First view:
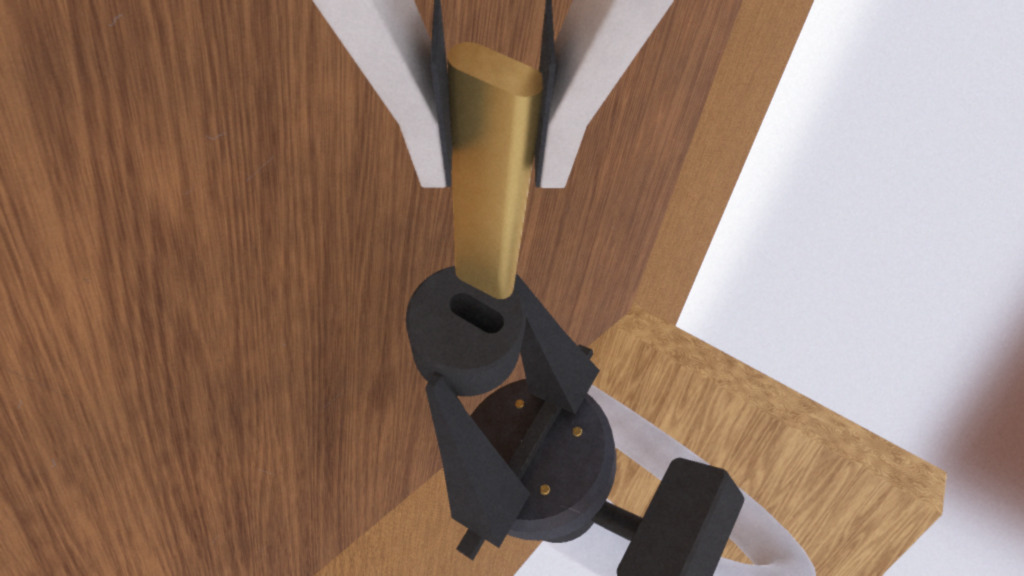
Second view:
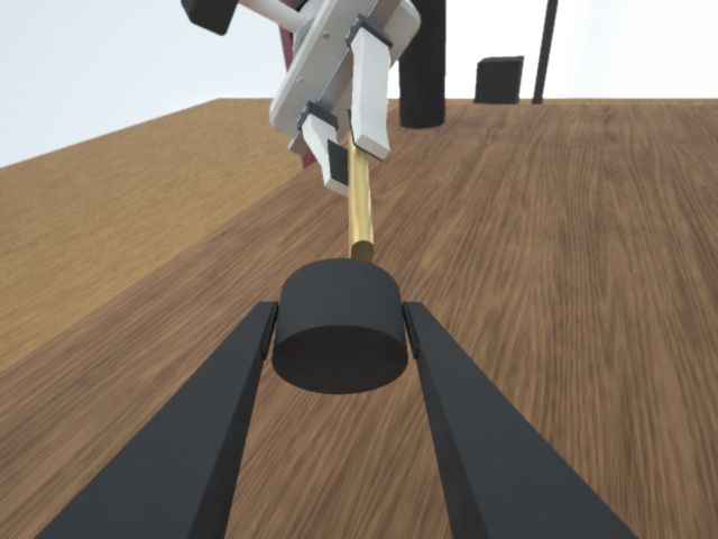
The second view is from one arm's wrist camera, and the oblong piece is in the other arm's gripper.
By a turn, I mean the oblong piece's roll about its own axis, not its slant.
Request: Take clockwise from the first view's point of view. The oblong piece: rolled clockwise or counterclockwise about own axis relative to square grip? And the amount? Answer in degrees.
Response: clockwise, 29.6 degrees
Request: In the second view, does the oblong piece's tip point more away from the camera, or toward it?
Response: toward
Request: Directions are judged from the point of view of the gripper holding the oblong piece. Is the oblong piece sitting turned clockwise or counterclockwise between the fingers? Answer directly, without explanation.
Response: clockwise
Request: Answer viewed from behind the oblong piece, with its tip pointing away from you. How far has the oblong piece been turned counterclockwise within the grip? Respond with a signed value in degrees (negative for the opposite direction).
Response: -29.6
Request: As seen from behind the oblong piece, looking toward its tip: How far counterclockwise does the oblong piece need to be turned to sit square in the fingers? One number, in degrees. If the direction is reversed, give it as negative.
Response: 29.6
